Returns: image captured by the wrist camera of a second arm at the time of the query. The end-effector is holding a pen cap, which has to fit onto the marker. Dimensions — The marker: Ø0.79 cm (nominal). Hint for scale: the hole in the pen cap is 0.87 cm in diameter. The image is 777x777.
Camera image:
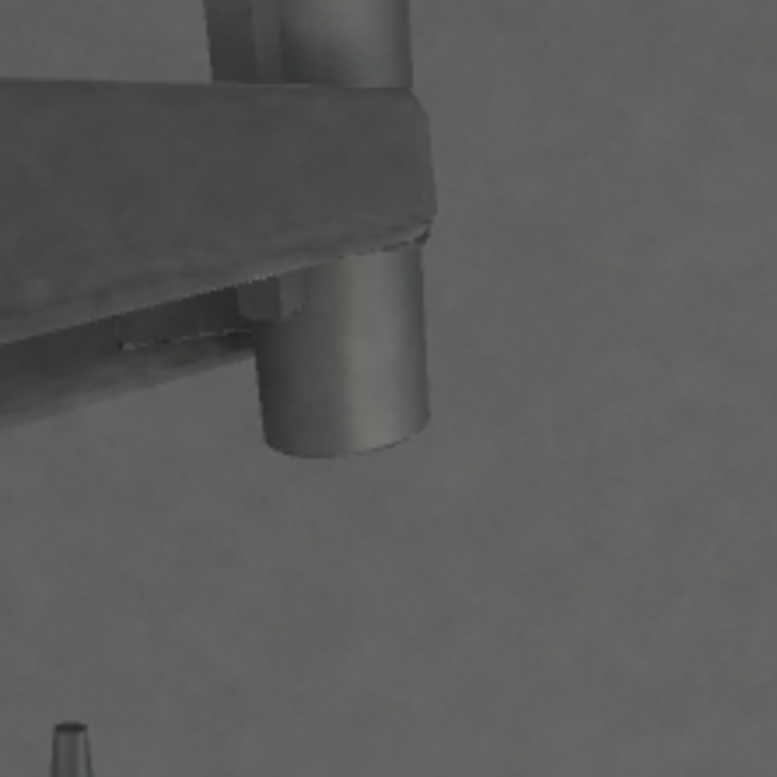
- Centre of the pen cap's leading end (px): [346, 431]
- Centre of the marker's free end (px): [70, 727]
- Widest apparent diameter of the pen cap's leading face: 167 px
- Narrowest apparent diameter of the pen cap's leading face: 51 px
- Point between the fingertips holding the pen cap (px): [403, 217]
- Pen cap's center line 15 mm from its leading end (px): [328, 207]
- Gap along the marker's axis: 18.4 mm
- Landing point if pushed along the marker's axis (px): [331, 673]
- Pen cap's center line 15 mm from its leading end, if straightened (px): [361, 201]
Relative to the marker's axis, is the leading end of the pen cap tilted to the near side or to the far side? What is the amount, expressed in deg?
6.7° to the far side
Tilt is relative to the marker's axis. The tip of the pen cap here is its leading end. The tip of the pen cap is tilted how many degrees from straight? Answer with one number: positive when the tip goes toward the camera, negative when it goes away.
-6.7°
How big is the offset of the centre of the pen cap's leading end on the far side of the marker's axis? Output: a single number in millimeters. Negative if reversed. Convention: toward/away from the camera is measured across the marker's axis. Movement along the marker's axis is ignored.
13.6
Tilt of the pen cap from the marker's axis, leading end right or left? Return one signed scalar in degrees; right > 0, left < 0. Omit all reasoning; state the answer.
9.0
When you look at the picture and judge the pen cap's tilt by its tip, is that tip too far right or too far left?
The tip is too far right.
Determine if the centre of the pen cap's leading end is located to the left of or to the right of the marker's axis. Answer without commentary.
Right
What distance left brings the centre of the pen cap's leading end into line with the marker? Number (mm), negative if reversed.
19.6
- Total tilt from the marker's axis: 11.2°
